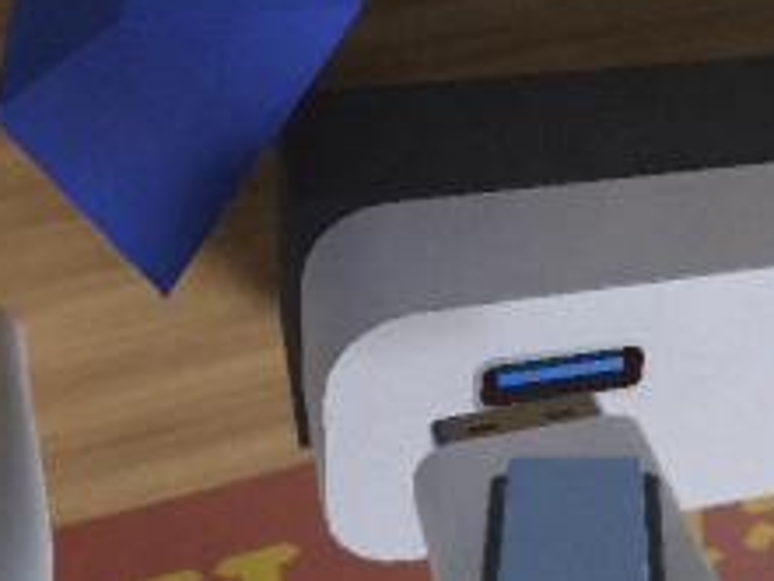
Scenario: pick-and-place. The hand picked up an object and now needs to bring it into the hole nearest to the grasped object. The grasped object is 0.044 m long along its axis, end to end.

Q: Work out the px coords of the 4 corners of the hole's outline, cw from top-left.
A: (481,367), (645,344), (641,385), (479,409)

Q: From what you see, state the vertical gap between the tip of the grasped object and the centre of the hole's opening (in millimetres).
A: 9.8 mm

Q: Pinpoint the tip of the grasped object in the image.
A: (514,423)

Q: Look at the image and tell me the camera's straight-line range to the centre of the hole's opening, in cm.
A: 16.9 cm

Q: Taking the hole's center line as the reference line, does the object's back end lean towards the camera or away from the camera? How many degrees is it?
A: Towards, 4°

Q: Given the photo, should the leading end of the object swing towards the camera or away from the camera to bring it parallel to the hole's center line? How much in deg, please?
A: Towards, 4°

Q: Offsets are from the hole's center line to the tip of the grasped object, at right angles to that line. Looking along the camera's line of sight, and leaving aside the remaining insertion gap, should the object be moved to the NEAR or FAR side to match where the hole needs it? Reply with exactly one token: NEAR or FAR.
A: FAR

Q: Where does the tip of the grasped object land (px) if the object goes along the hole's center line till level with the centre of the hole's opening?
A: (493,360)

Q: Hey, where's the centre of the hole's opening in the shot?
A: (563,376)

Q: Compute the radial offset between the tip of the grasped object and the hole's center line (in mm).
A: 8.0 mm
